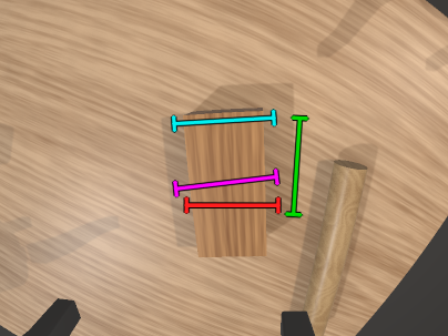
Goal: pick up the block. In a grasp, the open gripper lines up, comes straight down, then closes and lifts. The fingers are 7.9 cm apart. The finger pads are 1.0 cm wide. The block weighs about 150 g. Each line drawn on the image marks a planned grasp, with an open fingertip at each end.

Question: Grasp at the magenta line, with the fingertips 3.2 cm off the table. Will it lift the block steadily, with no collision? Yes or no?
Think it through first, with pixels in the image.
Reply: Open fingertips: (175, 188) and (276, 176)
Way in: clear.
The fingers overlap it by 0.4 cm from their tips.
Width at the pads: 5.7 cm
Once gripped, the pads press on it about 5° from head-on.
Weight: about 150 g
Center of mass: (229, 182), 0.5 cm horizontally from the middle of where it's gripped
The pads can hold that.
Answer: Yes
